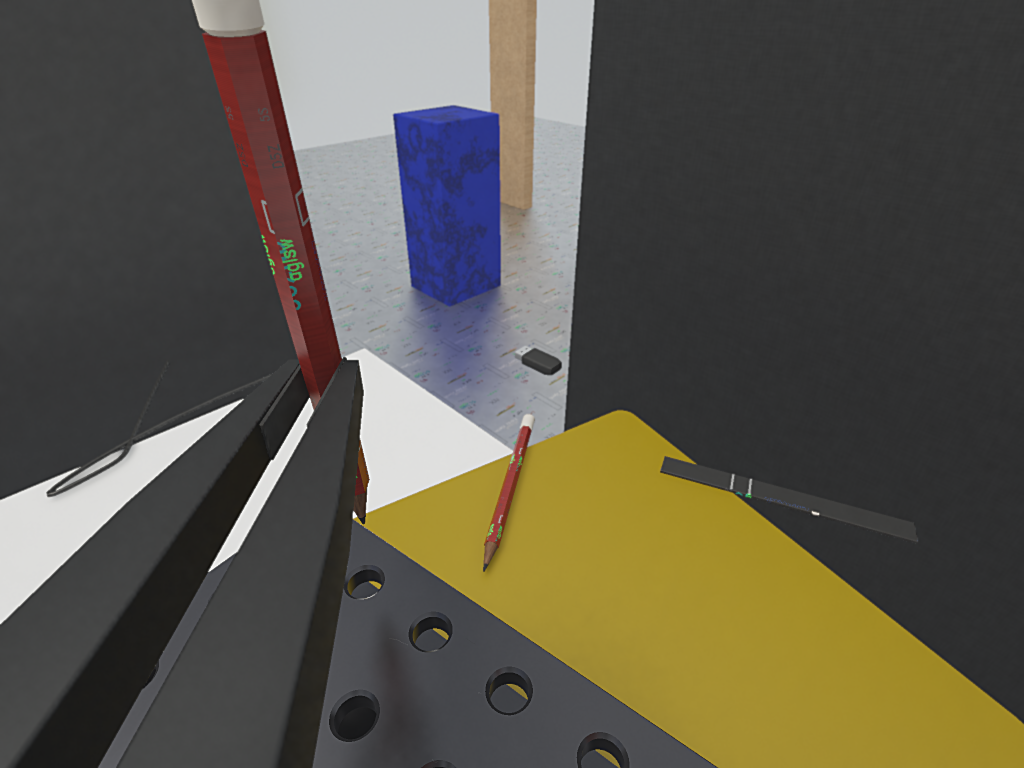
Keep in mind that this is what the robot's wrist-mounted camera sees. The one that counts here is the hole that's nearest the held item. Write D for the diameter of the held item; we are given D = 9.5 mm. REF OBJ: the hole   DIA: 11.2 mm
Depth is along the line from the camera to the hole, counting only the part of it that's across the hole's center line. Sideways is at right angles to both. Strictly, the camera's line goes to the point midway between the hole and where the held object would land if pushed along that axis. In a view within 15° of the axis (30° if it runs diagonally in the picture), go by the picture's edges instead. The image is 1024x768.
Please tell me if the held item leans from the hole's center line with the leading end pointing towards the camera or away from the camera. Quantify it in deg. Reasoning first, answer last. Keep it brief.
If it were straight, the held item would be seen about 43° from end-on
It's seen about 37° from end-on
Its tail end leans 43 - 37 = 6° towards the camera, so its leading end points away from the camera
Final answer: 6° away
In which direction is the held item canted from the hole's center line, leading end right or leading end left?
right
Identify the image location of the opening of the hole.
(364, 581)
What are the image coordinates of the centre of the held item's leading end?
(363, 523)
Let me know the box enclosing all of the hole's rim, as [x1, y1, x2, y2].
[346, 567, 381, 596]
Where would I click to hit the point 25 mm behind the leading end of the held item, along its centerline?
(350, 471)
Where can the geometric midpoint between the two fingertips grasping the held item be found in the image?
(328, 373)
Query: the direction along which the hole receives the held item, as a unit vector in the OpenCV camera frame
[-0.01, 0.82, 0.57]
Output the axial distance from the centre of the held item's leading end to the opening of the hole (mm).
24.7
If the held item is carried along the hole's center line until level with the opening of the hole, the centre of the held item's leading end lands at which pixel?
(374, 572)
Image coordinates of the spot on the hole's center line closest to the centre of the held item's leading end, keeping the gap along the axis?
(352, 531)
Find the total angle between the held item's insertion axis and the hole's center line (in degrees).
6
